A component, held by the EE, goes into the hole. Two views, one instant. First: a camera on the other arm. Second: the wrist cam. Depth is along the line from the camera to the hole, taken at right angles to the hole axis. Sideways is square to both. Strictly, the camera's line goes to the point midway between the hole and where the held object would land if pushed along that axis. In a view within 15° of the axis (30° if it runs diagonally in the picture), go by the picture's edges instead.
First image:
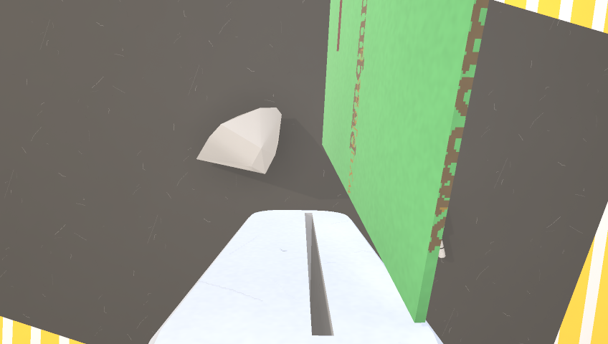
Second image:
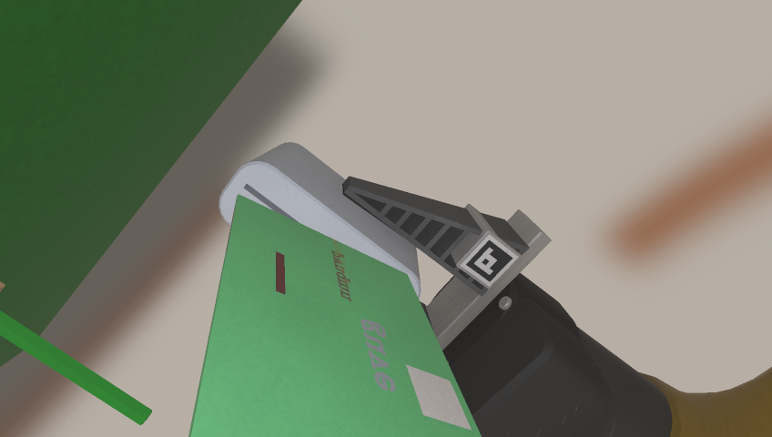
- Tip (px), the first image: (349,192)
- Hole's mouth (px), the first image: (312,243)
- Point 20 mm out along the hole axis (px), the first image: (314,114)
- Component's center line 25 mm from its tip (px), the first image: (365,15)
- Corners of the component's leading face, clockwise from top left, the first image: (322,147), (326,147), (418,312), (407,312)
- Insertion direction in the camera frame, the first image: [-0.02, 1.00, 0.06]
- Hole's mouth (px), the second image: (321,242)
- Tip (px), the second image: (329,238)
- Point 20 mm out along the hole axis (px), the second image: (309,270)
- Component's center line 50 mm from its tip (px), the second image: (358,374)
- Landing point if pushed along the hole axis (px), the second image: (333,229)
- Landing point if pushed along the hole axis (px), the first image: (347,244)
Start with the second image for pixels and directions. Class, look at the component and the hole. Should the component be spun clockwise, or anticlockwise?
clockwise
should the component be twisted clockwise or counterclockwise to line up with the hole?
clockwise
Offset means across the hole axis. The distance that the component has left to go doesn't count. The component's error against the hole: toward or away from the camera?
Toward
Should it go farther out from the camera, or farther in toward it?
Farther out from the camera, 5 mm.
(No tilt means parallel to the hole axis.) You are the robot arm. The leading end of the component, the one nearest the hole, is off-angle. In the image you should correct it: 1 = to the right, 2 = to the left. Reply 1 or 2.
1
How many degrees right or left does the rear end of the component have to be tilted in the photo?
16.4° left.
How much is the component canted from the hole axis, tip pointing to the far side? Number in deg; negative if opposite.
-3.2
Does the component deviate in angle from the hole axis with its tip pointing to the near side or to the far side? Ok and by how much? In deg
Near side, 3.2 degrees
